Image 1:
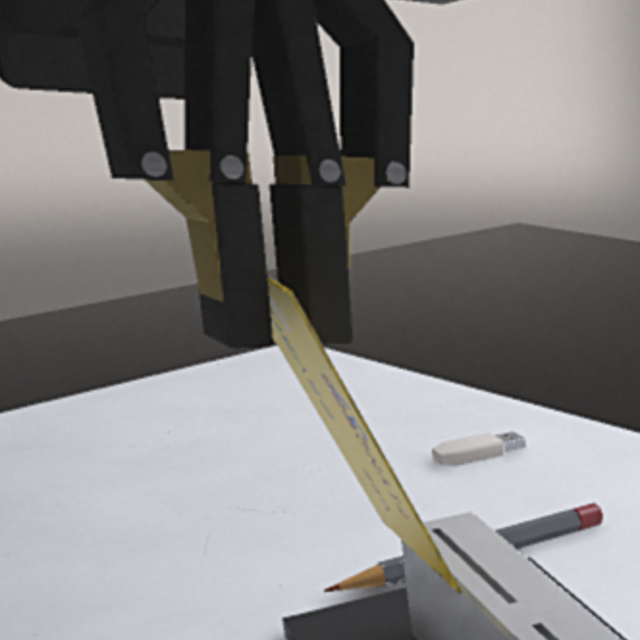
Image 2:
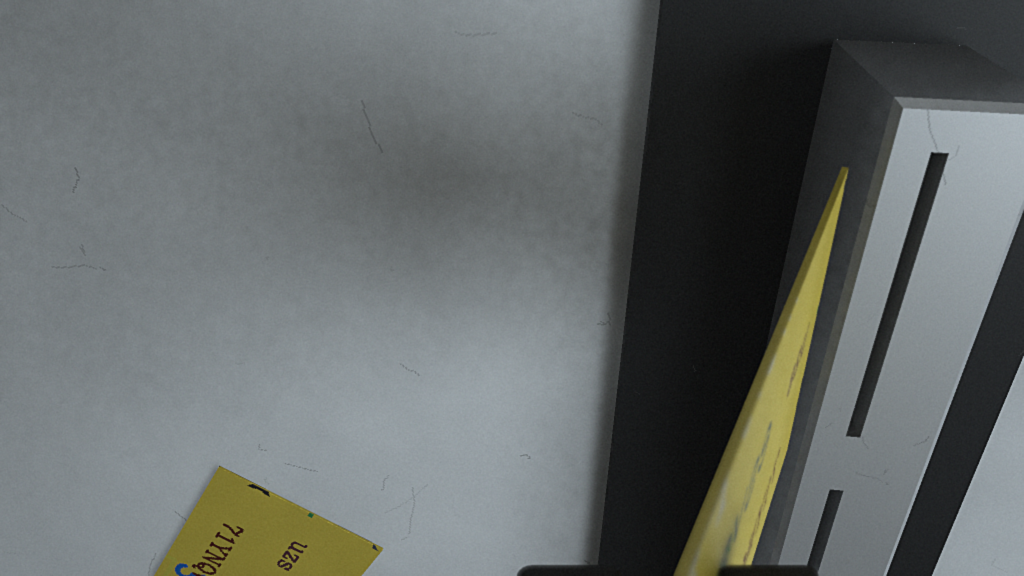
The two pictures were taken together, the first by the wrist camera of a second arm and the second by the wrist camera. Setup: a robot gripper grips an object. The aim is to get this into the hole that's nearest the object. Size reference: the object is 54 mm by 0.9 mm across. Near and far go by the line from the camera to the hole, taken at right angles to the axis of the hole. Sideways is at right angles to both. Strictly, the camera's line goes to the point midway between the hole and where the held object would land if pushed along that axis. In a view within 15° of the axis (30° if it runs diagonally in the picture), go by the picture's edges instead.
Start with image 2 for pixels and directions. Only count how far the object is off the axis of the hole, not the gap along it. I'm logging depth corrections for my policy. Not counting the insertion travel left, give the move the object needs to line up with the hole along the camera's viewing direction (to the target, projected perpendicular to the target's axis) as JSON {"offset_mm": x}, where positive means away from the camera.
{"offset_mm": 8.1}
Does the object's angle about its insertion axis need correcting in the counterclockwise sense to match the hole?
No.
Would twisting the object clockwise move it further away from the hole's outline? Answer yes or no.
No
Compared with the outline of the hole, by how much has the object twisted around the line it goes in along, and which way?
Anticlockwise, 2°.
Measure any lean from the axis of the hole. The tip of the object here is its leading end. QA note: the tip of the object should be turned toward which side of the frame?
Left
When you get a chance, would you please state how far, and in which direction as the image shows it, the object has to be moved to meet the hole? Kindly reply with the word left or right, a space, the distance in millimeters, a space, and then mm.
right 12.0 mm
